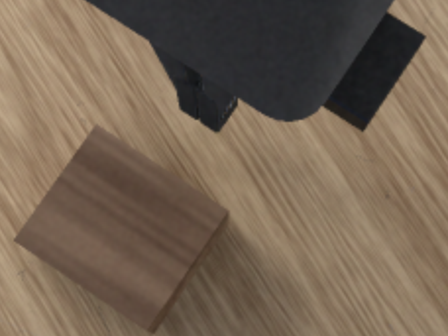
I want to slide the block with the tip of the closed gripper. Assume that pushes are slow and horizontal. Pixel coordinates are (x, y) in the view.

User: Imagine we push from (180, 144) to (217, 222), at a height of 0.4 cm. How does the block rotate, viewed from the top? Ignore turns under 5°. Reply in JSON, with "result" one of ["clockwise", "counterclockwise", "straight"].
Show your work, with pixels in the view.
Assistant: In the view, it goes mostly down.
The center of mass is at (125, 232). Projected to the push's height, it's at (128, 235).
The push's line passes right of the center of mass.
Pushing down, right of the center of mass, turns it clockwise.
Answer: {"result": "clockwise"}
